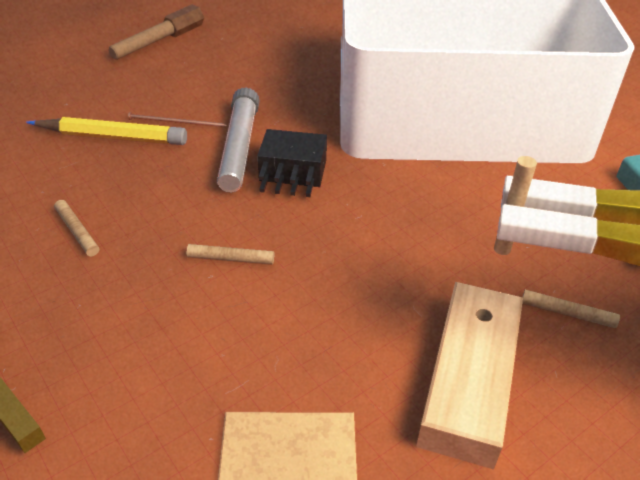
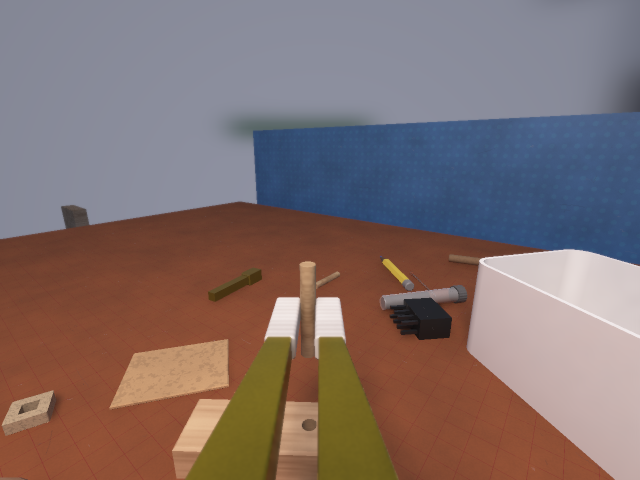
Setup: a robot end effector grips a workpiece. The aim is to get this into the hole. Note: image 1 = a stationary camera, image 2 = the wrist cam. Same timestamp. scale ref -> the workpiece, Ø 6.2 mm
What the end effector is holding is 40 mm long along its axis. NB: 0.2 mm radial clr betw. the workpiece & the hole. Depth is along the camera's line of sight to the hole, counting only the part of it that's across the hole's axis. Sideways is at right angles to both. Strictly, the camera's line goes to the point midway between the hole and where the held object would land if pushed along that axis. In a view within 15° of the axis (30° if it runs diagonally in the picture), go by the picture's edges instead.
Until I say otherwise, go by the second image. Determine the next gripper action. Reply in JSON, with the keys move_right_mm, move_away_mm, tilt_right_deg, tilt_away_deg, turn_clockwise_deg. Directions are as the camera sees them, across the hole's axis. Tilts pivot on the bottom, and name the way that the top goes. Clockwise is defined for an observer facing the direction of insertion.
{"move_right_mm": 0.0, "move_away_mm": -0.1, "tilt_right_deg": 0, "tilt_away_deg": 0, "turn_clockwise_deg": 0}
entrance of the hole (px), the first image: (484, 314)
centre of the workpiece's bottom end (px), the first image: (502, 249)
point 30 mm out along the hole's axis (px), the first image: (498, 263)
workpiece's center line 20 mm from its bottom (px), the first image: (513, 208)
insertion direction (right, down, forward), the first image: [-0.02, 0.72, 0.69]
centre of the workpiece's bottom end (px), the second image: (308, 353)
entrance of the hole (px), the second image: (309, 424)
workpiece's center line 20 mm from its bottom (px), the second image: (308, 311)
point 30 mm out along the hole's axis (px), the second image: (308, 368)
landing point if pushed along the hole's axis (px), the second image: (309, 424)
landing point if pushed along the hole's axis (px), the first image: (483, 314)

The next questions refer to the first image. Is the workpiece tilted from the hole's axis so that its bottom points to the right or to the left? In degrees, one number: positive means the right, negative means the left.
0
